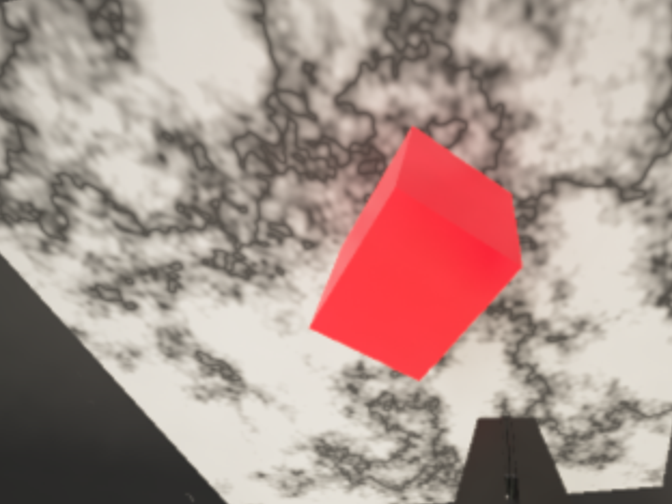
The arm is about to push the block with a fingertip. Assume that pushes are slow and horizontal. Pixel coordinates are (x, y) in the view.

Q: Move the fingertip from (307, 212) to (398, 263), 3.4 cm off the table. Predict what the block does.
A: It slides along with almost no turn.

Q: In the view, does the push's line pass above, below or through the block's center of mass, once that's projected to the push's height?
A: Through it

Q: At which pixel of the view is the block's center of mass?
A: (416, 256)
